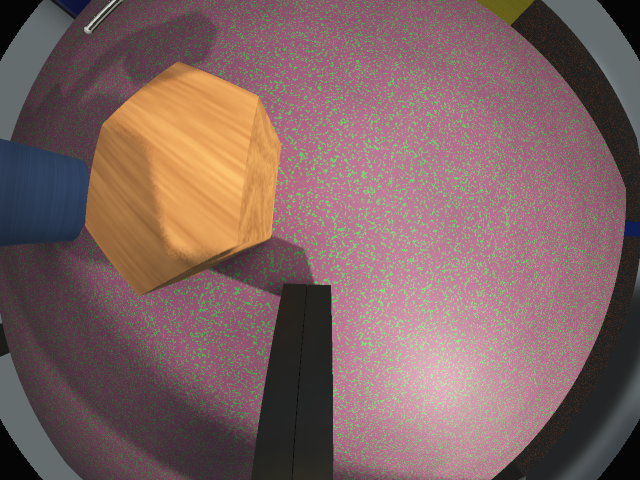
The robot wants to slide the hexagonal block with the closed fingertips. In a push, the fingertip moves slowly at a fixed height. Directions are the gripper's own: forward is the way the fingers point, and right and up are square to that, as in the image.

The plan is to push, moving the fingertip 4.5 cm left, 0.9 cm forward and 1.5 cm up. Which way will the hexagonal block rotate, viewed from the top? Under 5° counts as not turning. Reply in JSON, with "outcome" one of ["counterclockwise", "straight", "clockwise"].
{"outcome": "clockwise"}

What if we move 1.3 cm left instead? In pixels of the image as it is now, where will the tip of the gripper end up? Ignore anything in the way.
[275, 295]

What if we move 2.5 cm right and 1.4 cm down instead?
[366, 320]

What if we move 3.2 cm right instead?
[387, 298]
